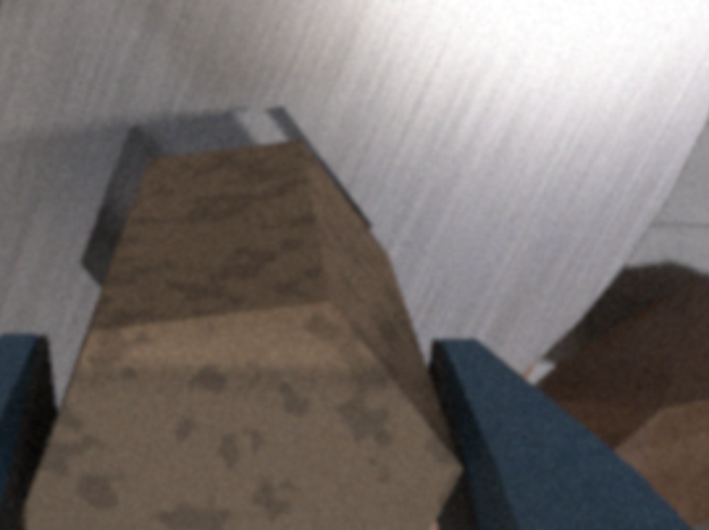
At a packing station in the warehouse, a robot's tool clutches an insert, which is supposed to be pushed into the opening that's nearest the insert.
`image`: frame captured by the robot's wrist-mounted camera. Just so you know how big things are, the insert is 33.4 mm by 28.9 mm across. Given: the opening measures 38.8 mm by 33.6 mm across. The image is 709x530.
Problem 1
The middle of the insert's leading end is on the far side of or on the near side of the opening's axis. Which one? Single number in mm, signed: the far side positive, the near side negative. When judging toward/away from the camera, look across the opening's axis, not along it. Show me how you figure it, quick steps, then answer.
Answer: Leading end at (243, 274), opening at (225, 244)
Gap along the axis ≈ 19.8 mm
Pushed straight in, it lands at (244, 224)
Its miss has a component of 21.2 px to the near side
Scale that way ≈ 7.4 px/mm
Offset = 21.2 / 7.4 = 2.9 mm
Answer: -2.9
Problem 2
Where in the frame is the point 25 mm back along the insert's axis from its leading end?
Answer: (242, 360)
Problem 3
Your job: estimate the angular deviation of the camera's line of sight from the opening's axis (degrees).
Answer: 18
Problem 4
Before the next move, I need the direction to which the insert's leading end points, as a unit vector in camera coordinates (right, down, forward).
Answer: [-0.02, -0.42, 0.91]
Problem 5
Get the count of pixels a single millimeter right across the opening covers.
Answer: 7.7
